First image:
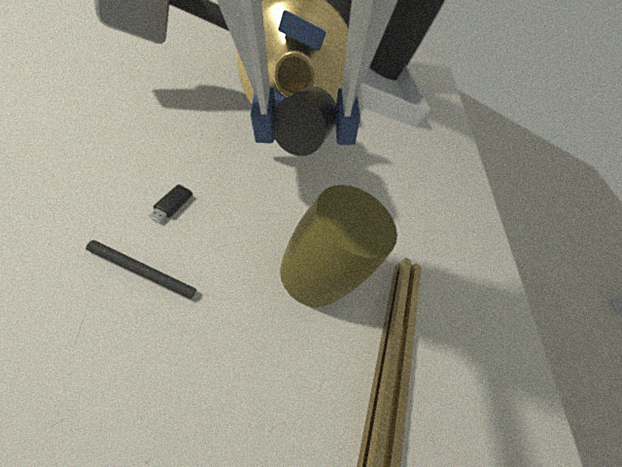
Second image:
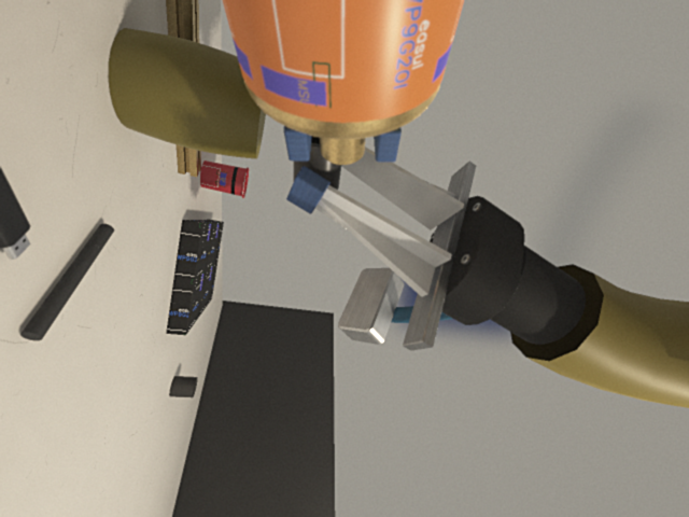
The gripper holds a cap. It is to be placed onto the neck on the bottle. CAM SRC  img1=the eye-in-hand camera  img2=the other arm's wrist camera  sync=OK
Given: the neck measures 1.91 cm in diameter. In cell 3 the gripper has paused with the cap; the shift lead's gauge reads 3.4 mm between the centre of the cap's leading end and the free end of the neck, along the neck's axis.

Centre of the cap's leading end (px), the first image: [313, 113]
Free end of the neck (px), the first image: [294, 76]
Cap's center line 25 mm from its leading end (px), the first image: [298, 127]
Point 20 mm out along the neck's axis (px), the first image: [292, 83]
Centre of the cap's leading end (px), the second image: [319, 135]
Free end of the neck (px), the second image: [342, 149]
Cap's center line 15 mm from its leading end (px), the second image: [317, 164]
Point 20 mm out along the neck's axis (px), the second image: [342, 183]
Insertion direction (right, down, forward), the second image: [0.02, -0.51, -0.86]
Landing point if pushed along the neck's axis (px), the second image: [318, 128]
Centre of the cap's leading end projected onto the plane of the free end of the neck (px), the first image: [313, 112]
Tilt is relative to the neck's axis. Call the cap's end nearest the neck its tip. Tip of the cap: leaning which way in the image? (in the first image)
Right
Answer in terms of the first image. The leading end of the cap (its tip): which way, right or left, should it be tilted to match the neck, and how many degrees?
Left, 16°
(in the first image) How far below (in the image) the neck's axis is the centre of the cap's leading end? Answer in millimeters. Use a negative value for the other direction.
+15.4
